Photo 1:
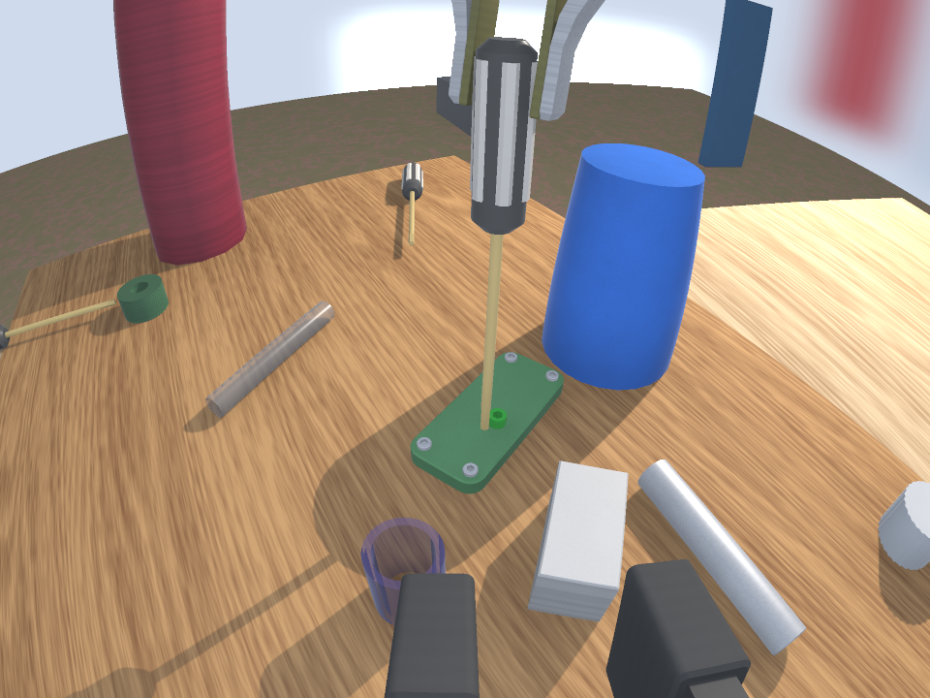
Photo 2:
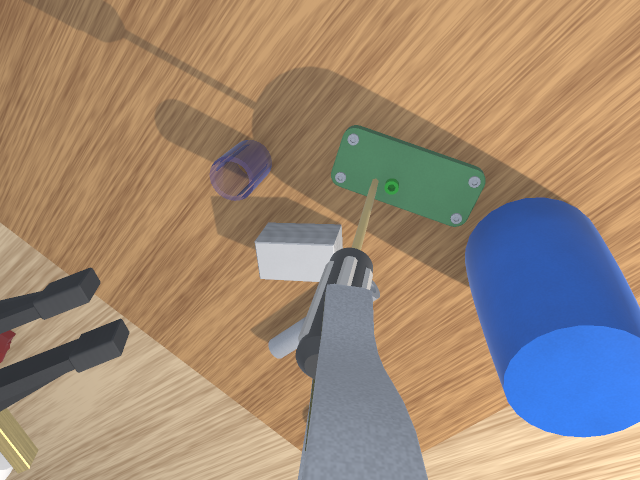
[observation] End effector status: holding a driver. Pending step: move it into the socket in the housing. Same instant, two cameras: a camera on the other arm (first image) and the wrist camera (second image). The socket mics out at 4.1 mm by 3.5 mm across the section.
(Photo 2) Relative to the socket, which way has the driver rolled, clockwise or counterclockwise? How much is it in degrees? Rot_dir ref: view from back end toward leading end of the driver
Can't tell exactly from this view: somewhere between 27 deg clockwise and 6 deg counterclockwise. I'd look again from closer, or from another side.
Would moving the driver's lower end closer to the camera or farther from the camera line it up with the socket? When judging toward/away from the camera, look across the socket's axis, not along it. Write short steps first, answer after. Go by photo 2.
Photo 2: leading end at x=375, y=181, socket at x=391, y=188
Photo 1: leading end at x=484, y=427, socket at x=497, y=414
Let g be the gap along the axis, d the offset away from photo 2's camera, and s the offset to the right in photo 2
s ≈ -8.4 mm
In photo 2 it looks -1.8 mm out along the axis: 0.36 g + 0.93 d + 0.05 s = -1.8
In photo 1 it looks -5.2 mm out along the axis: 0.7 g - 0.26 d + 0.67 s = -5.2
Solving: g = 0.1 mm, d = -1.5 mm
So: farther
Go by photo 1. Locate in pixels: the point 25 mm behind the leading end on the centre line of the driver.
x=487, y=377
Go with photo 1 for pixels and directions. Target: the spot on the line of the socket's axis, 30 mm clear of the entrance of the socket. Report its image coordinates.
x=503, y=353
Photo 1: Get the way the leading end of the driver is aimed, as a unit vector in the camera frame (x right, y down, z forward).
[-0.02, 0.78, 0.63]
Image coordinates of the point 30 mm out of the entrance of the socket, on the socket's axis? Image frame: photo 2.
x=386, y=212
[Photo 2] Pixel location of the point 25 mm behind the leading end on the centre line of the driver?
x=369, y=200
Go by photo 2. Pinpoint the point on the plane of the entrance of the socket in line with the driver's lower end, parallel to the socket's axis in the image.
x=375, y=181
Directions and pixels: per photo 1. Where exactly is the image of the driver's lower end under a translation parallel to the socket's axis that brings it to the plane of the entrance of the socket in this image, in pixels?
x=484, y=427
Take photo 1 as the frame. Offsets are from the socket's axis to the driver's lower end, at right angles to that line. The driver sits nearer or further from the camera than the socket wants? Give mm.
Nearer, 7.2 mm.
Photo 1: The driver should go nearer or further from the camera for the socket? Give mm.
Further, 7.2 mm.
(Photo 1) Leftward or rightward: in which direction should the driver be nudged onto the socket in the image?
Rightward
